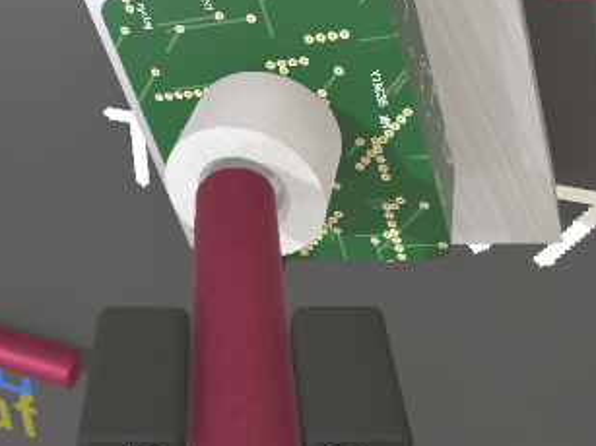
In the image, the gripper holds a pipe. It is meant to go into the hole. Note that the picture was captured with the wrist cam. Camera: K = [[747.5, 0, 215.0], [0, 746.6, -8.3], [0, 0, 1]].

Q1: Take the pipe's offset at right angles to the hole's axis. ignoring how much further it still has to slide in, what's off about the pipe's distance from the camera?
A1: it's too close

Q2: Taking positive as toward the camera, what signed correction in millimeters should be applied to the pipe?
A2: -2.9 mm

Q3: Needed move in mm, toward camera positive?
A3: -2.9 mm

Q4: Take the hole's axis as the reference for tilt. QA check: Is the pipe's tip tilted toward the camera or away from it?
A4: The tip is tilted 7° away from the camera.

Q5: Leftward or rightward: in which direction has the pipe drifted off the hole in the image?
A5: Leftward

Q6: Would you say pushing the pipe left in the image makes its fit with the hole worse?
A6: Yes

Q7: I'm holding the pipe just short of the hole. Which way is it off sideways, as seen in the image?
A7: Left.

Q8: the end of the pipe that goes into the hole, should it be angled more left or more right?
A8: right
